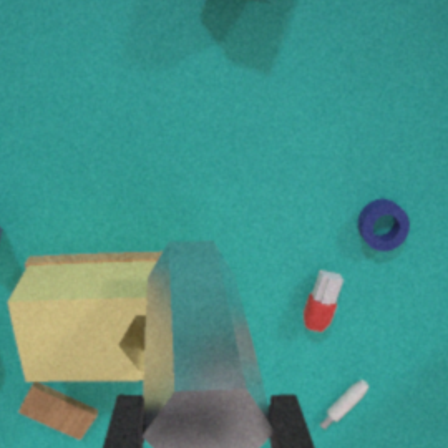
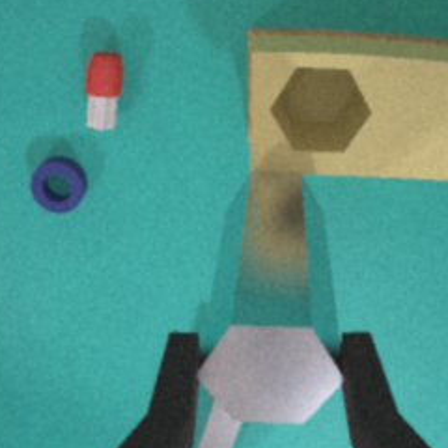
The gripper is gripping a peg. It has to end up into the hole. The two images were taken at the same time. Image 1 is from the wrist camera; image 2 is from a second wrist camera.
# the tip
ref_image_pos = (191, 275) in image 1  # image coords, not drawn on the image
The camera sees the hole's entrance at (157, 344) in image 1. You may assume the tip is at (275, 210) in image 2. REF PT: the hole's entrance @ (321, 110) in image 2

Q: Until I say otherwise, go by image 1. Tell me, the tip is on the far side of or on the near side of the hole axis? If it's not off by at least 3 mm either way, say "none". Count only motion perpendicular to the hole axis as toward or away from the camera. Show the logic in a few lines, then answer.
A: Image 1: tip at (191, 275), hole at (157, 344)
Image 2: tip at (275, 210), hole at (321, 110)
Let g be the gap along the axis, d the offset away from image 1's camera, and s the offset to the right in image 1
s ≈ 14.2 mm
In image 1 it looks -29.5 mm out along the axis: 0.56 g + 0.82 d - 0.04 s = -29.5
In image 2 it looks 29.9 mm out along the axis: 0.31 g - 0.88 d - 0.37 s = 29.9
Solving: g = 4.5 mm, d = -38.4 mm
So: near side
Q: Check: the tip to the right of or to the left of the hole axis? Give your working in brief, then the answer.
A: Tip at (191, 275), hole at (157, 344)
Gap along the axis ≈ 4.7 mm
Pushed straight in, it lands at (191, 270)
Its miss has a component of 32.2 px right
Scale that way ≈ 2.27 px/mm
Offset = 32.2 / 2.27 = 14.2 mm
So: right
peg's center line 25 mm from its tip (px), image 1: (194, 306)
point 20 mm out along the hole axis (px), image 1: (155, 370)
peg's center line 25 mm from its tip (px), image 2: (274, 242)
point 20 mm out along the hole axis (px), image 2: (327, 128)
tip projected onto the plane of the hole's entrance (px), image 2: (274, 204)
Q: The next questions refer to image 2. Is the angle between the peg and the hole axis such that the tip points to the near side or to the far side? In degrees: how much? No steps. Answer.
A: far side, 1°
